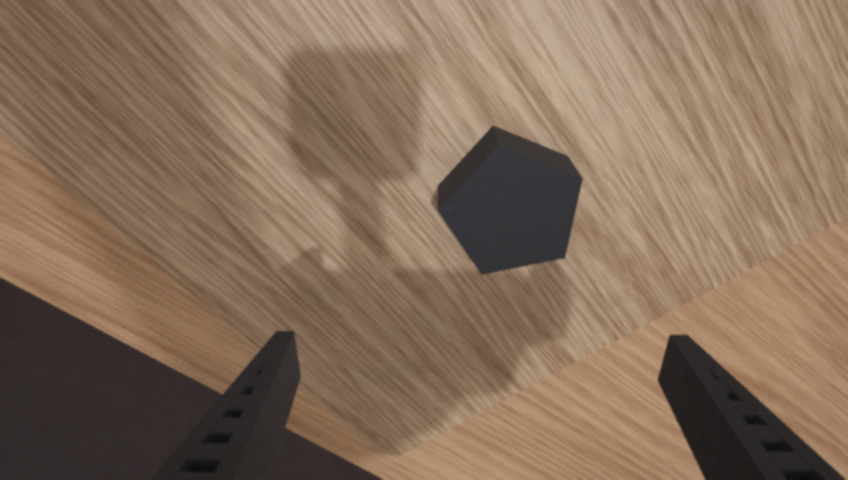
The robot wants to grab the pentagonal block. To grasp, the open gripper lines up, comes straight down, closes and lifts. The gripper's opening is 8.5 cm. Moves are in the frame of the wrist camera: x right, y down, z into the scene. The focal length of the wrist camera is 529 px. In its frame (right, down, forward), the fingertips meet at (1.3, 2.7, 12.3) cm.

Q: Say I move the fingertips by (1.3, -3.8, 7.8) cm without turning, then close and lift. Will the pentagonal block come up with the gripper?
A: Yes.
